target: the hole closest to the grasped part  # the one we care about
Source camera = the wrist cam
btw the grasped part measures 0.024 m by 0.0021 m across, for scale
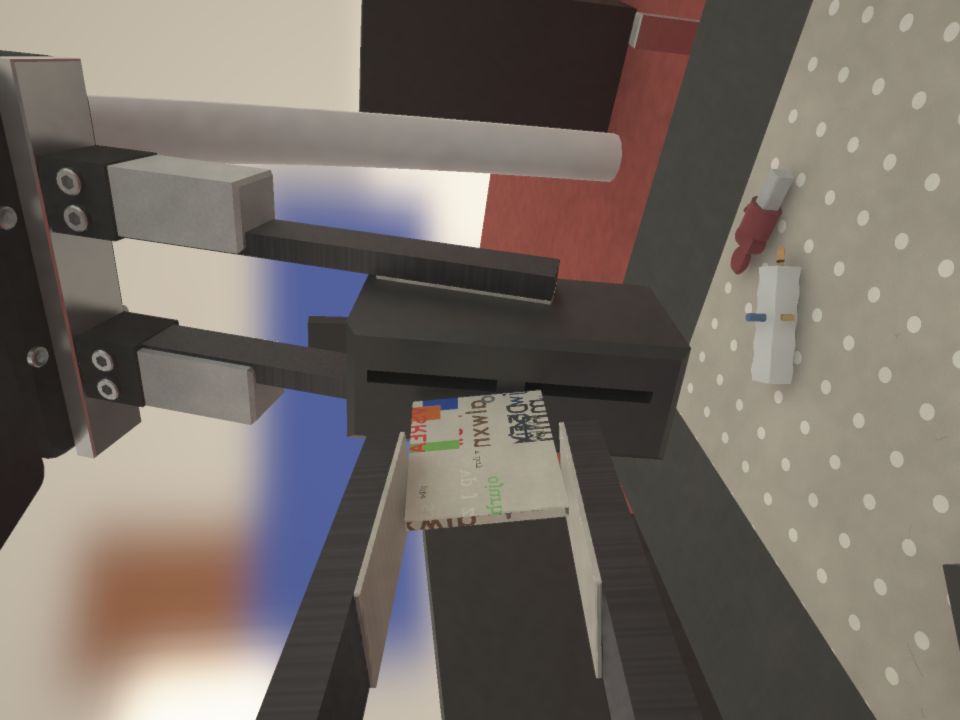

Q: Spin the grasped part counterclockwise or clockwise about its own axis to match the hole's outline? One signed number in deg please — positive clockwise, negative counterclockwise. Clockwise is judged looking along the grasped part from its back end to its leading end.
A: 9
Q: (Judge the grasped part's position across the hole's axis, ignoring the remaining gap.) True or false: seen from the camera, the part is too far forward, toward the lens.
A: False
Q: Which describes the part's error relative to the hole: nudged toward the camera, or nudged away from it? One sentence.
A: It's nudged away from the camera.
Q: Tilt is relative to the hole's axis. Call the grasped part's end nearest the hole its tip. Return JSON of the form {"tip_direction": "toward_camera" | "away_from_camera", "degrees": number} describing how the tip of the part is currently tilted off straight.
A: {"tip_direction": "toward_camera", "degrees": 3}
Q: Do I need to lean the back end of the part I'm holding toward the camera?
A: Yes.
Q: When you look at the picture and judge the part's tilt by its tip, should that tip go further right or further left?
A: The tip should go further right.
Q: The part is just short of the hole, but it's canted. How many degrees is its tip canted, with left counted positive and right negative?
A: +3°
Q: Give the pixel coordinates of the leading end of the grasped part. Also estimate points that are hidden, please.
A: [477, 400]
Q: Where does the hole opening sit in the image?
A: [432, 381]
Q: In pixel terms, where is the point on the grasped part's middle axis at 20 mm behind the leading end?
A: [483, 467]
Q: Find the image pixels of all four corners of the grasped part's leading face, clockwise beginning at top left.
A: [412, 401], [540, 389], [540, 399], [414, 410]
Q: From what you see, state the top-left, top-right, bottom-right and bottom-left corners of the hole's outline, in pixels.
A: [367, 369], [497, 379], [496, 391], [366, 382]
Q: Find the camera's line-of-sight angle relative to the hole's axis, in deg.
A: 28
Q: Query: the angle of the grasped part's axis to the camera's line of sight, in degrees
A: 33
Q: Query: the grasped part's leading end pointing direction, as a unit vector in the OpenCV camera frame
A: [-0.05, -0.49, 0.87]
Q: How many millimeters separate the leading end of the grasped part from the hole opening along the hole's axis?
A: 1.8 mm
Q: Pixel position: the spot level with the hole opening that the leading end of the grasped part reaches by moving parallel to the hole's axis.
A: [477, 395]
